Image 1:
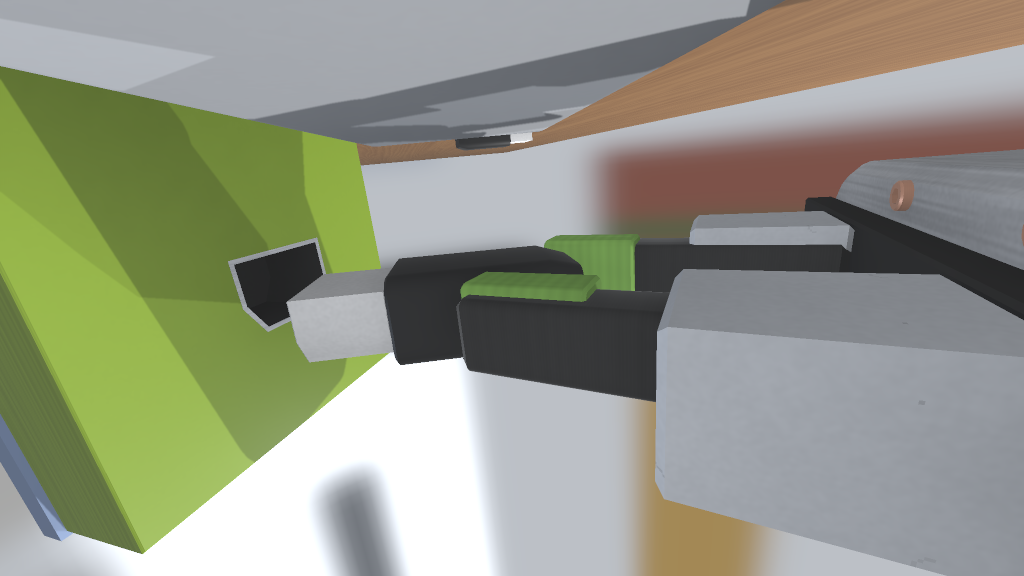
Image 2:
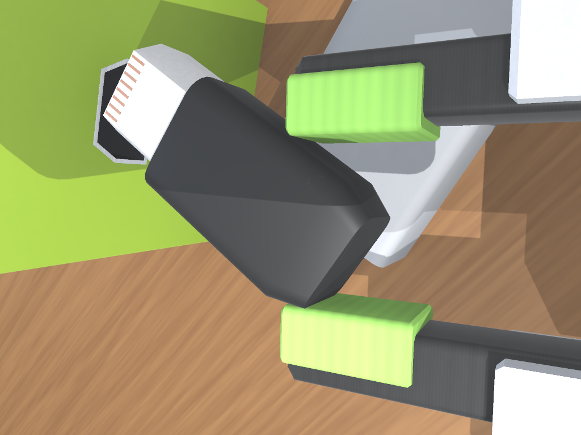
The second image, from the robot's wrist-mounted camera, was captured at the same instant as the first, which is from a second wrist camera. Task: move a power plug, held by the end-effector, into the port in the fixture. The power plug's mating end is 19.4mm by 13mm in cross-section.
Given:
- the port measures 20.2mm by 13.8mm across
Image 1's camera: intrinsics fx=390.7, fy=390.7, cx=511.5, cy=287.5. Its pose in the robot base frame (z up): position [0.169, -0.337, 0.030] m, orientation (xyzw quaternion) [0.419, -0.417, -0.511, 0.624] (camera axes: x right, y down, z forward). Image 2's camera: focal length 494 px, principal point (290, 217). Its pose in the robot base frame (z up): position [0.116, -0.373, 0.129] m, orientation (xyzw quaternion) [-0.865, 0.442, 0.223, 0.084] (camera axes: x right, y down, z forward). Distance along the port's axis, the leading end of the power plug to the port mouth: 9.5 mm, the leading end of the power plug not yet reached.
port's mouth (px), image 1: (287, 283)
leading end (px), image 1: (313, 317)
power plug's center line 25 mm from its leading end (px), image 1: (439, 303)
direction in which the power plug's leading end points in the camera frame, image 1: [-0.99, 0.11, -0.11]
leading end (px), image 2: (143, 89)
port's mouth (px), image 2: (126, 112)
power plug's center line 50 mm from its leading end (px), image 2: (334, 249)
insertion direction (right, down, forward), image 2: [-0.87, -0.21, 0.44]
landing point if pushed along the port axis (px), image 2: (108, 85)
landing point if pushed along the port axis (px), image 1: (276, 316)
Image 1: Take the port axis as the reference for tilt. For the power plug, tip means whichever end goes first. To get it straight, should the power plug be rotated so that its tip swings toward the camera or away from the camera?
Away from the camera
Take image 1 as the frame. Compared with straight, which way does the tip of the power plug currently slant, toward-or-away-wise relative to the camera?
Toward the camera
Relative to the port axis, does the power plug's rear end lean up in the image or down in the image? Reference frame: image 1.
up
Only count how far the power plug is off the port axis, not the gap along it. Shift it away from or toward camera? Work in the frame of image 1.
Away
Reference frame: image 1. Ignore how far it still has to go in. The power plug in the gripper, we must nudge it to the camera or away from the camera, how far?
Away from the camera, 2 mm.
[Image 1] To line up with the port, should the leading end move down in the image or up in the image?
up
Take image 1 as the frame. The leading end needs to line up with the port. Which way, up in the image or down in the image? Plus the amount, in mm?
up, 7 mm
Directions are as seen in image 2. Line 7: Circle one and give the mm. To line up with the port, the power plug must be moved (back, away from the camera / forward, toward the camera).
Back, away from the camera, 5 mm
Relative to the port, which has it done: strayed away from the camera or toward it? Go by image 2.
toward
